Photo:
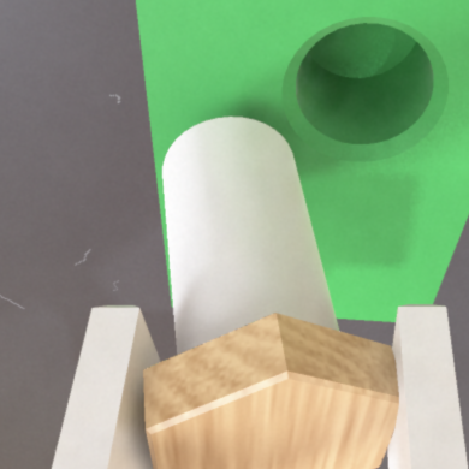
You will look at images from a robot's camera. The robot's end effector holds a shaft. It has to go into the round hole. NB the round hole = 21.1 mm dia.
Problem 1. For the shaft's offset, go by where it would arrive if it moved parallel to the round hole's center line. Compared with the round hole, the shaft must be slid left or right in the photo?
Right

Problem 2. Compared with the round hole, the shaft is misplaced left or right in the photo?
Left

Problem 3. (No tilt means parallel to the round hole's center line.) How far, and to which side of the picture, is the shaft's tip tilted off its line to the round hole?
11° to the left

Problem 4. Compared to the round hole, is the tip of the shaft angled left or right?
Left.

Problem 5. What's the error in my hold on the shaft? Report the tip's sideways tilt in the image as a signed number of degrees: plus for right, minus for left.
-11°

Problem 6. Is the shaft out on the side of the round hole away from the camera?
Yes
